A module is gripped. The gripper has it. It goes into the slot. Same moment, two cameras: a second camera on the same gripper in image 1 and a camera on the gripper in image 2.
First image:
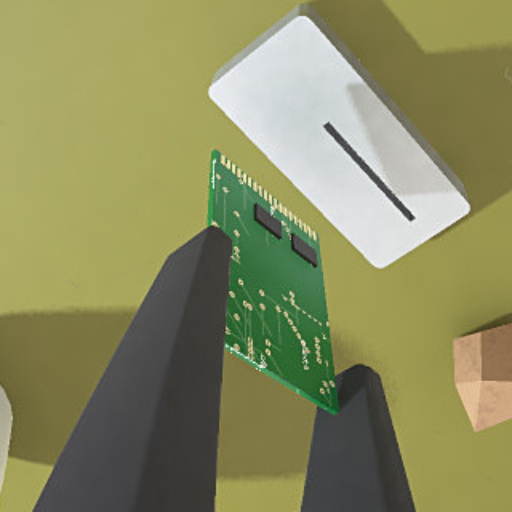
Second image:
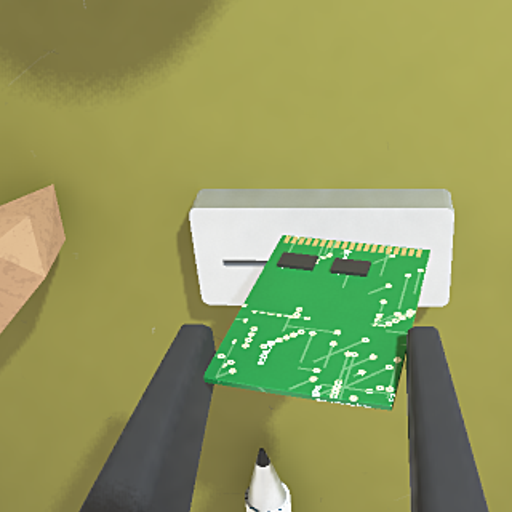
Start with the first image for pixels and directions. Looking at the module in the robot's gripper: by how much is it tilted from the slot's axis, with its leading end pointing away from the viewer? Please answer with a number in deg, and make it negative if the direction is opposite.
-8

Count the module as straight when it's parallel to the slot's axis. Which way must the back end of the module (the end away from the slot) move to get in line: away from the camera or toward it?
Toward it

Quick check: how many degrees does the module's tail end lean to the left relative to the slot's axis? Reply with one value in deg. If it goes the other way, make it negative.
-7

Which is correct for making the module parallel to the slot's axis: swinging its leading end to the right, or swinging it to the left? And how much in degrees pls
Right, 7°

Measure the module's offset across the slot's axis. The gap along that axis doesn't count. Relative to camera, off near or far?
Near
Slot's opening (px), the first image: (371, 173)
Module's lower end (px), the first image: (267, 194)
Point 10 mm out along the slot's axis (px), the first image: (372, 191)
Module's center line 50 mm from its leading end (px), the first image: (273, 341)
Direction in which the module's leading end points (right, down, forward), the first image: [-0.11, -0.60, 0.79]
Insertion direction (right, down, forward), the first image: [0.00, -0.48, 0.88]
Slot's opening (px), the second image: (289, 263)
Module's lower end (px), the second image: (355, 244)
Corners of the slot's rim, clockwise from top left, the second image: (222, 260), (356, 261), (356, 267), (223, 265)
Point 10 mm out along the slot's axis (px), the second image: (285, 282)
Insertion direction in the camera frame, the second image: [0.00, -0.48, 0.88]
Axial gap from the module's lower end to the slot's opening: 18.9 mm
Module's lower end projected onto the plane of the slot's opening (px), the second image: (356, 209)
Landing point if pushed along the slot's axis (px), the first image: (273, 160)

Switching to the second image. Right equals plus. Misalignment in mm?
18.2 mm

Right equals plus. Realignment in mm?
-18.2 mm
